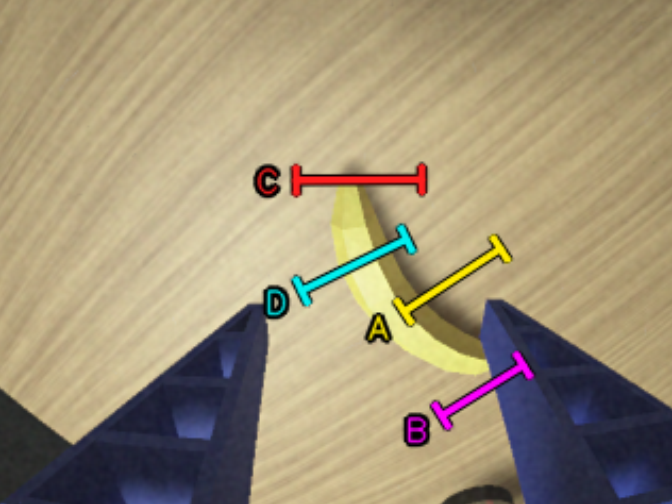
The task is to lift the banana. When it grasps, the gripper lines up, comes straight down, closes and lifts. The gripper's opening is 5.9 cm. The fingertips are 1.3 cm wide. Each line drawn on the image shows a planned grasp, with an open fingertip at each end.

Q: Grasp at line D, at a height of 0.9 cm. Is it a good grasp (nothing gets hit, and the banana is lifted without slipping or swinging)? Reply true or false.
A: true
